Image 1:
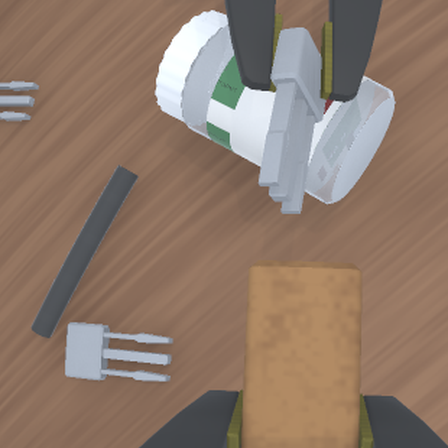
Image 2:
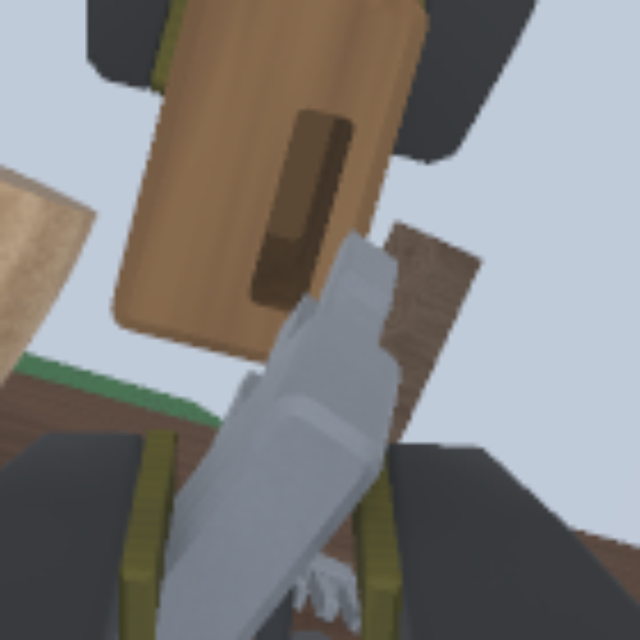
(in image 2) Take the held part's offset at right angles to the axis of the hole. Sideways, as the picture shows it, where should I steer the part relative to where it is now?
Further left

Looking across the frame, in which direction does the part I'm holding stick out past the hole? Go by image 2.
To the right.

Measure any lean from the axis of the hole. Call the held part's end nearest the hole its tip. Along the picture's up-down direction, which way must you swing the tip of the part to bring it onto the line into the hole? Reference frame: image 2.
Downward

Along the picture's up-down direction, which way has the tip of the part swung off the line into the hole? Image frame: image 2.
Upward

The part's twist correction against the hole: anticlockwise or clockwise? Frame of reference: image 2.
The twist correction is anticlockwise.

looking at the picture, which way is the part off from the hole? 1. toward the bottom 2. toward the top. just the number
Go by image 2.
1

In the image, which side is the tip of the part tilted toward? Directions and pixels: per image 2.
Right

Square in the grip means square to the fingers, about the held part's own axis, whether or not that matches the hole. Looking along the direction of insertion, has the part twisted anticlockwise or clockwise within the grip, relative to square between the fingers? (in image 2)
clockwise

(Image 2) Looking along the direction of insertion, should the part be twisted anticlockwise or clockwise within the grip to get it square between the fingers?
anticlockwise

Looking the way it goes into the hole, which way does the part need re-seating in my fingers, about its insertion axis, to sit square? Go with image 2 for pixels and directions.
Counterclockwise
